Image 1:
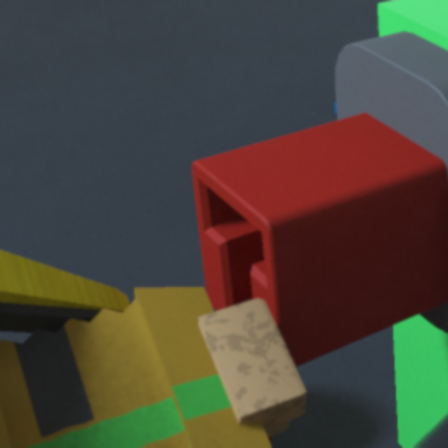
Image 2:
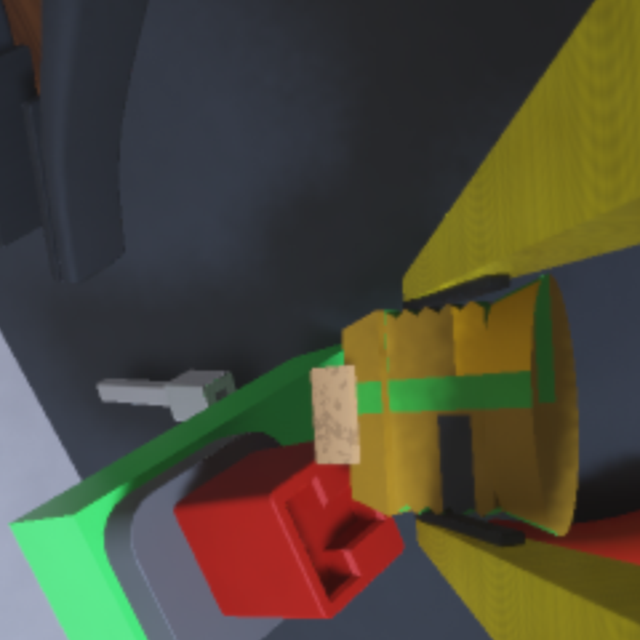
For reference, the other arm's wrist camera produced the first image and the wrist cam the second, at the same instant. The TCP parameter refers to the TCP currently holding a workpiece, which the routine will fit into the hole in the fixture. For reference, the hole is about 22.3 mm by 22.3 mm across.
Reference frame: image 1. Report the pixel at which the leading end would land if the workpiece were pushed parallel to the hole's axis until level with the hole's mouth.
[297, 372]
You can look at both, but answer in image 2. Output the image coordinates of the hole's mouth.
[342, 523]
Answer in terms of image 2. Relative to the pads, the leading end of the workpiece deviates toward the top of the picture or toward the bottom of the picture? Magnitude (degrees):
0°
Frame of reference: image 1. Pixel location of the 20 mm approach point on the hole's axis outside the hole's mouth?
[116, 308]
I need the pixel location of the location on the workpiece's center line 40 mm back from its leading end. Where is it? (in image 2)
[510, 406]
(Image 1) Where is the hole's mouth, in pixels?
[235, 265]
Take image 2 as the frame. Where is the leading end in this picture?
[342, 413]
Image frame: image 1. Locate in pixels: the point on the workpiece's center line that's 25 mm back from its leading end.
[120, 437]
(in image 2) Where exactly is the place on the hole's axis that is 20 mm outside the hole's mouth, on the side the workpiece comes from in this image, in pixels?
[414, 517]
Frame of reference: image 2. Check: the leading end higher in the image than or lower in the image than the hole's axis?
higher
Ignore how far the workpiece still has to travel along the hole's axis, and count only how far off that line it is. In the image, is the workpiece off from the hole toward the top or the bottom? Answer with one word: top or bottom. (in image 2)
top
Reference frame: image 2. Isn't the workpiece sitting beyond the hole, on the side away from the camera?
Yes
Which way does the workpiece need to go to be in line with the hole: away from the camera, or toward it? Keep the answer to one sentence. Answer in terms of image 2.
It needs to go toward the camera.
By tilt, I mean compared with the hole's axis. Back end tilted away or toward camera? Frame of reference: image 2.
away
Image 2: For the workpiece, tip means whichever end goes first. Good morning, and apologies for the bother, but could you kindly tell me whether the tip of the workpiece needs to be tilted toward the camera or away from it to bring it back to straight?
Away
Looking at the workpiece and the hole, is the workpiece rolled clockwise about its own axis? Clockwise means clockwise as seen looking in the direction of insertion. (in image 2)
yes
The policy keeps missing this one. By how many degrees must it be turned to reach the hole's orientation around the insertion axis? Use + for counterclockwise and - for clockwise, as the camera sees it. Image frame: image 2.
21°
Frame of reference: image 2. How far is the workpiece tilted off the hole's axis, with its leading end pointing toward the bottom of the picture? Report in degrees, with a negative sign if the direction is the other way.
-7
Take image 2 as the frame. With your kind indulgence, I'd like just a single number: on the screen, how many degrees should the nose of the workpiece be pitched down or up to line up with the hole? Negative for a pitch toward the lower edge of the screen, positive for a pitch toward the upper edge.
-7°
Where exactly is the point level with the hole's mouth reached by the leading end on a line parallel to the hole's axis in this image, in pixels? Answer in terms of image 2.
[334, 415]
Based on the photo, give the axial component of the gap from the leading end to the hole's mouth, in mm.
2.4 mm
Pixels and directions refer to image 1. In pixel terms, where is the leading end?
[283, 378]
